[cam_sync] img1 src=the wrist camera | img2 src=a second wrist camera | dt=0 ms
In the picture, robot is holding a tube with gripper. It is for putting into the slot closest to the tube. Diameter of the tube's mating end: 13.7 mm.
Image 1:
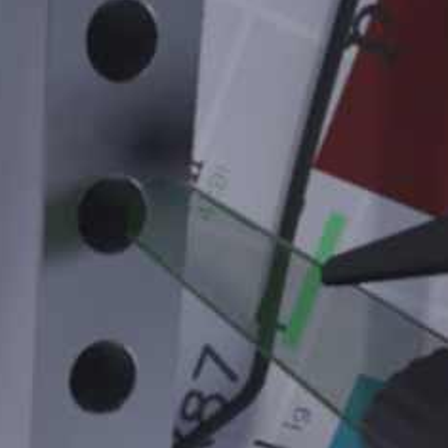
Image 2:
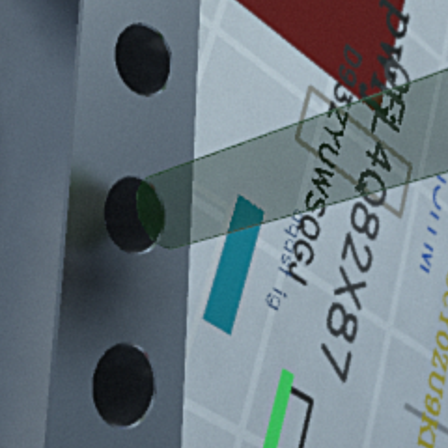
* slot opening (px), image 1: (113,215)
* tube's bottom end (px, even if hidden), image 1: (161,214)
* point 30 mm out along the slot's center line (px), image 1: (223,219)
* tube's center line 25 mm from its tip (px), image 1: (227,262)
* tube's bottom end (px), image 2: (158,213)
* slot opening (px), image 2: (135,214)
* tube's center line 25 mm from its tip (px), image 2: (281,173)
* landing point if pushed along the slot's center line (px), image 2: (122,214)
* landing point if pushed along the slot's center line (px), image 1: (128,213)

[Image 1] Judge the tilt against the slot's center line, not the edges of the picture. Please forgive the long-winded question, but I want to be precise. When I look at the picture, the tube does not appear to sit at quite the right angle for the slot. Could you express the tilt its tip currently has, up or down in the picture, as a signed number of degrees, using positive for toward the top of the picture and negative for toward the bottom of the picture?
+15.8°

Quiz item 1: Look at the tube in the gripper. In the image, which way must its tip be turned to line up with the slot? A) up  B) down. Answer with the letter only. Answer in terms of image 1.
B

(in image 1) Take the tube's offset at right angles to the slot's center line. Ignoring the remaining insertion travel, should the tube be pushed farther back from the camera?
No.

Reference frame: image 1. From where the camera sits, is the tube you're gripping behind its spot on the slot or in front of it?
Behind

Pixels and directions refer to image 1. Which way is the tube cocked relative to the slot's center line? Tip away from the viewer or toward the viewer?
away

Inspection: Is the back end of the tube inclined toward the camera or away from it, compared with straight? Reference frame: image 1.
The back end is inclined 10.1° toward the camera.

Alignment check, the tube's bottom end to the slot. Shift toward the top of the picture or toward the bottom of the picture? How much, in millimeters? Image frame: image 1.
0 mm

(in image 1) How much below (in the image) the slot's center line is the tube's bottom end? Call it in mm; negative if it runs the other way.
0

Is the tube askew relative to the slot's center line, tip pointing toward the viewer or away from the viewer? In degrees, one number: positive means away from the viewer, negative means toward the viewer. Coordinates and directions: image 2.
-13.3
